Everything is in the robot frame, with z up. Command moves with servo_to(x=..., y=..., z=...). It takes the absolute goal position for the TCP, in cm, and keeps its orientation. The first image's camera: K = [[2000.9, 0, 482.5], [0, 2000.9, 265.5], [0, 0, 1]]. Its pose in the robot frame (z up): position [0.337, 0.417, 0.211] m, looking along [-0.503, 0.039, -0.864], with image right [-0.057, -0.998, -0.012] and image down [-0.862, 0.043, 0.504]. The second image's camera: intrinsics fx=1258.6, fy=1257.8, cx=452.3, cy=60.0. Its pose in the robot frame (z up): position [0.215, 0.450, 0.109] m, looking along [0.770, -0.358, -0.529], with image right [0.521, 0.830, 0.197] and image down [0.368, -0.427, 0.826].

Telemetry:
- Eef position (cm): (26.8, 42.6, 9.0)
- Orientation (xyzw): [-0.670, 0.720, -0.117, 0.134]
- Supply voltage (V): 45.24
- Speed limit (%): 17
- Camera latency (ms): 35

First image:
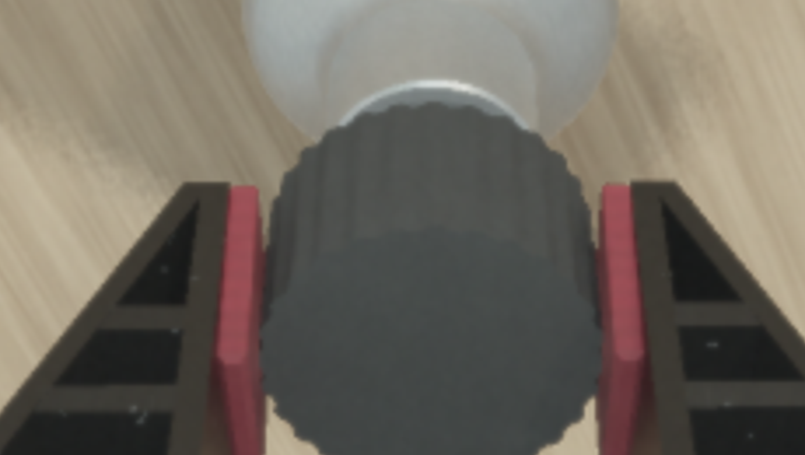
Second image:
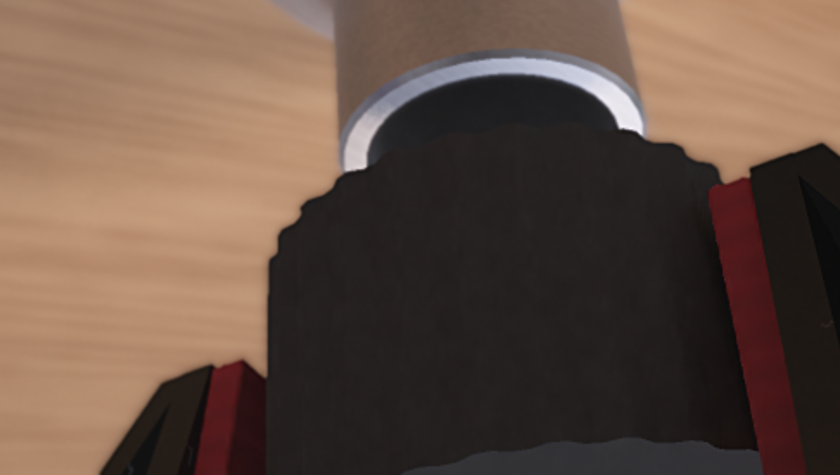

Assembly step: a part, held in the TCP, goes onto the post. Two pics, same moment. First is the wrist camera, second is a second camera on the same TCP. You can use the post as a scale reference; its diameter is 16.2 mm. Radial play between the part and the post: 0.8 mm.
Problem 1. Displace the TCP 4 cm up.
servo_to(x=26.8, y=42.6, z=13.0)
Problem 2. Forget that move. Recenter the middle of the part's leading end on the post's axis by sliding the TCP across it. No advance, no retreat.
servo_to(x=26.8, y=42.6, z=9.0)
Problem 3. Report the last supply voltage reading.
45.24 V
